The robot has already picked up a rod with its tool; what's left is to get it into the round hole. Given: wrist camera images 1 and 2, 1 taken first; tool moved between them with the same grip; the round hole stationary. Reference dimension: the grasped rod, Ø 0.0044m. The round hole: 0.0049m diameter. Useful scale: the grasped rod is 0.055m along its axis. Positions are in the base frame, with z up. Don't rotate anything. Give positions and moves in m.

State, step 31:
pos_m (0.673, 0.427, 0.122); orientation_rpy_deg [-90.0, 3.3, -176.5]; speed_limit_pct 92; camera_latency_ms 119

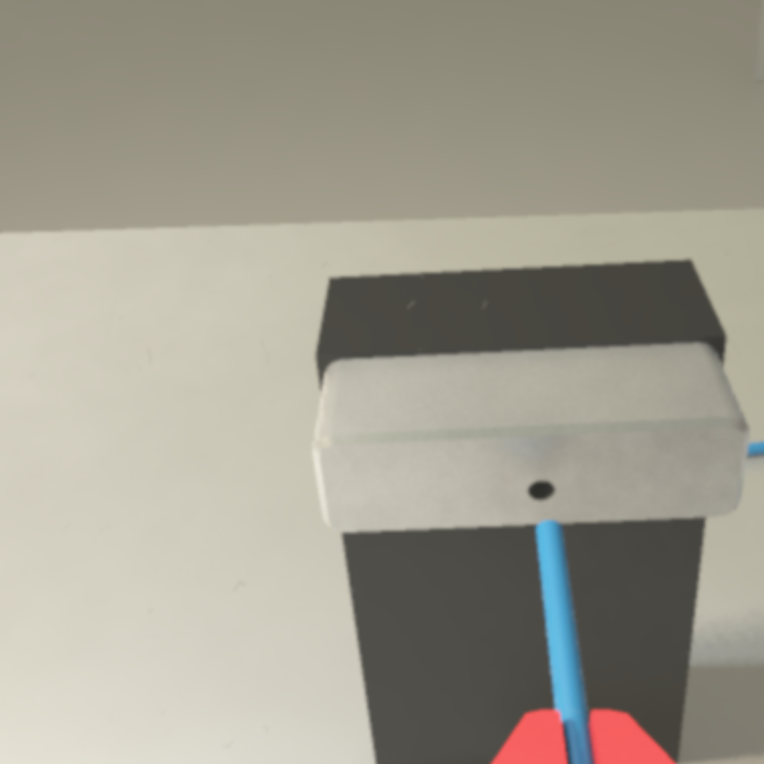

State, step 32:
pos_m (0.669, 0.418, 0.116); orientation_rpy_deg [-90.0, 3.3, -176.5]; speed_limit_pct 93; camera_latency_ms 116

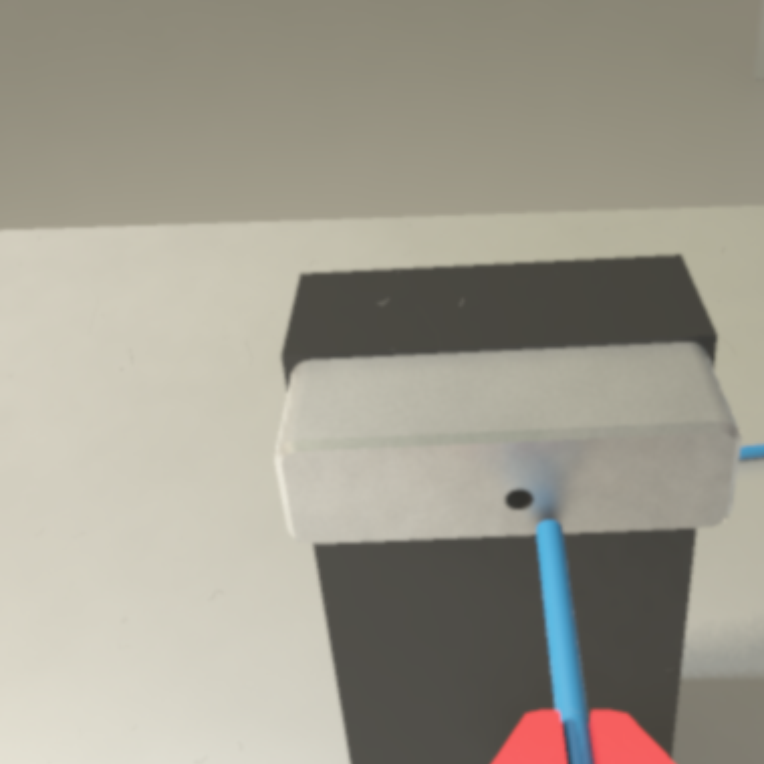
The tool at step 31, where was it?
(0.673, 0.427, 0.122)
